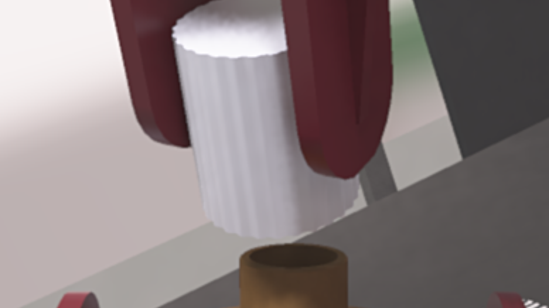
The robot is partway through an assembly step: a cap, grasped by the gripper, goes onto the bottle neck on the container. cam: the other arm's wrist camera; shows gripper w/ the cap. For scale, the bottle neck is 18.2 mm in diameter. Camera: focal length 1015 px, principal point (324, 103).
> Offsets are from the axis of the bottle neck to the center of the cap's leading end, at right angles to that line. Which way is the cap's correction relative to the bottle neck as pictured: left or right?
Right
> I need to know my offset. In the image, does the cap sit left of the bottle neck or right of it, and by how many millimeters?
Left of it, 2 mm
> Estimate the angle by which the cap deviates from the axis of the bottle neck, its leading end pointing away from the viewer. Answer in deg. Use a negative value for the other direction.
21
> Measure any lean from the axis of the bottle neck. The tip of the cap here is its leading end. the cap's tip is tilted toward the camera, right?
no
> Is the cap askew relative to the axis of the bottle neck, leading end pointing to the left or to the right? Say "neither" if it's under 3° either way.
right
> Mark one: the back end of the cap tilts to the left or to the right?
left
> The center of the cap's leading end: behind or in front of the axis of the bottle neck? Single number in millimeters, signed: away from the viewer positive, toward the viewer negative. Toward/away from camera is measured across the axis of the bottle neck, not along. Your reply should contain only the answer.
-5
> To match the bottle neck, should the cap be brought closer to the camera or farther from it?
Farther
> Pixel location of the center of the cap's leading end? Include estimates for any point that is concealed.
(280, 193)
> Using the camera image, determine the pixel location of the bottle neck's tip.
(293, 255)
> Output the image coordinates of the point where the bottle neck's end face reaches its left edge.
(239, 255)
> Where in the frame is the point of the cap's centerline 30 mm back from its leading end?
(258, 22)
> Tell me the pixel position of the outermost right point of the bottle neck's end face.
(347, 255)
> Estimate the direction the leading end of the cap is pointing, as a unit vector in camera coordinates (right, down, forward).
[0.09, 0.89, 0.45]
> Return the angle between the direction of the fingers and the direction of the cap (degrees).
0°
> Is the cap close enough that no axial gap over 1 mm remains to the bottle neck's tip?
no
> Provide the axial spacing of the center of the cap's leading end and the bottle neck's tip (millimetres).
12 mm
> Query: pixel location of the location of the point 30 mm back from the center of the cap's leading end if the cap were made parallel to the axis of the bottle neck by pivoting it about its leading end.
(281, 7)
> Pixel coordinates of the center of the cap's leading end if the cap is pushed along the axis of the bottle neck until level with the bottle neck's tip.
(280, 263)
